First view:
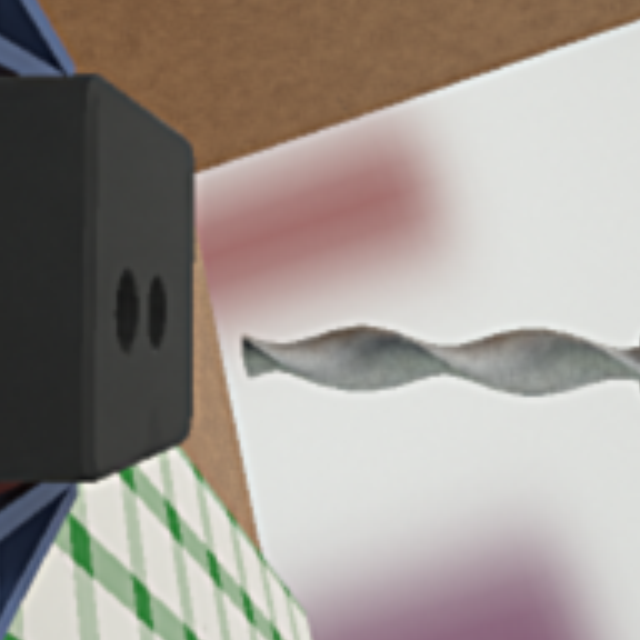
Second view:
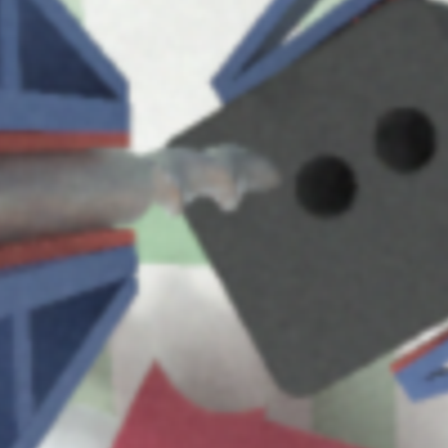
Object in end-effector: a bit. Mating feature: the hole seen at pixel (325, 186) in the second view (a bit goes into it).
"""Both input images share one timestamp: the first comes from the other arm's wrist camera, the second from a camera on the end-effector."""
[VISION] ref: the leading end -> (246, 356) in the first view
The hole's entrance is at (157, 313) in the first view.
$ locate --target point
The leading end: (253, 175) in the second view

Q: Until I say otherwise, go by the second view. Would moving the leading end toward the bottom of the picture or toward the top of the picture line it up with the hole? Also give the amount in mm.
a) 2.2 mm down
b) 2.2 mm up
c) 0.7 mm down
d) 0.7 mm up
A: a
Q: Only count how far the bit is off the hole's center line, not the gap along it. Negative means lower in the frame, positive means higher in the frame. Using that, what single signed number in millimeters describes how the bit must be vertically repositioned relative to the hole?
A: -2.2 mm
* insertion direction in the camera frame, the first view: [-0.99, 0.00, 0.15]
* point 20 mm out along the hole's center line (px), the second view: (254, 202)
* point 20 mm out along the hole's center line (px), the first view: (407, 314)
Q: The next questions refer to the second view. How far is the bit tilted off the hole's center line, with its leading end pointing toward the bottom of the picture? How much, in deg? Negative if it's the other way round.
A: +1
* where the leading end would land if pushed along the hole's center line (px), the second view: (277, 171)
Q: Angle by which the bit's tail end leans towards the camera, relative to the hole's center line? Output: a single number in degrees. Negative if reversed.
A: +3
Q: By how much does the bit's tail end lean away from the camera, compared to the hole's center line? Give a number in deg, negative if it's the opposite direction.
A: -3
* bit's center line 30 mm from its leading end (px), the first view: (625, 363)
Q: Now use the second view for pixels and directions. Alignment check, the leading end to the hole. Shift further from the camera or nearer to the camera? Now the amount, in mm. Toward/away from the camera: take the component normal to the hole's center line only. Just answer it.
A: nearer, 4.4 mm
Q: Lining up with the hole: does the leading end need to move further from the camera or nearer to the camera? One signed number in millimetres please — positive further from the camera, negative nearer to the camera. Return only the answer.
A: -4.4
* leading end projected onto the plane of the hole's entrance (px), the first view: (167, 356)
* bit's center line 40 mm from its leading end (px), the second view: (70, 191)
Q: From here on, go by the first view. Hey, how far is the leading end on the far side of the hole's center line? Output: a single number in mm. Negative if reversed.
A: +3.4
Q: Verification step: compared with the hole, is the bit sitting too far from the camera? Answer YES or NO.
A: YES
